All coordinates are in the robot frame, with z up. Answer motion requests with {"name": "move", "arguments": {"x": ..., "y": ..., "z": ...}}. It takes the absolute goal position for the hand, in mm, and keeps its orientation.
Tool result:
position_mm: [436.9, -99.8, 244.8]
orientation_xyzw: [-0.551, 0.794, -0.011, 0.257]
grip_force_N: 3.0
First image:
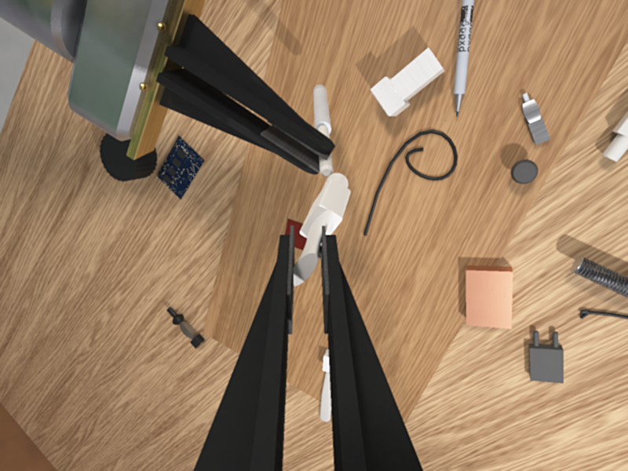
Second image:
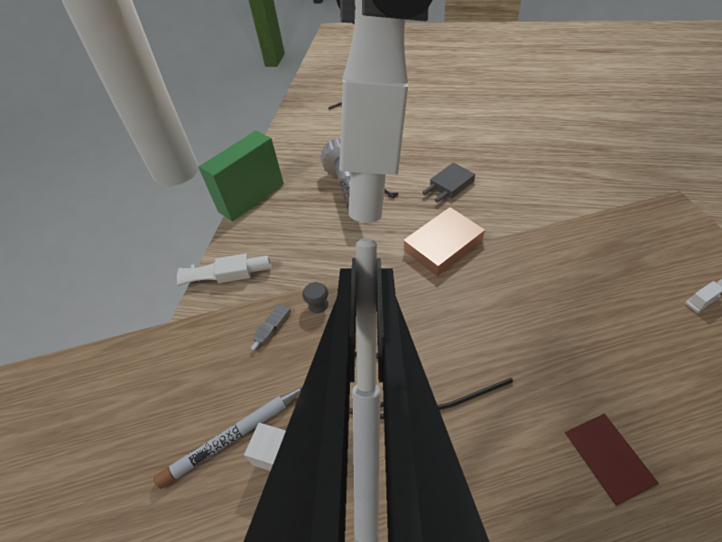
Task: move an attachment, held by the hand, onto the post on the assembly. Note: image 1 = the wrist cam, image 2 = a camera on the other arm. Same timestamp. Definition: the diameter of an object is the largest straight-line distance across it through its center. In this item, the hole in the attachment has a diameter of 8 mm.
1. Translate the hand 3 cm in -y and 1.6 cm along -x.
{"name": "move", "arguments": {"x": 420.9, "y": -129.8, "z": 244.8}}
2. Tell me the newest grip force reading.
3.0 N
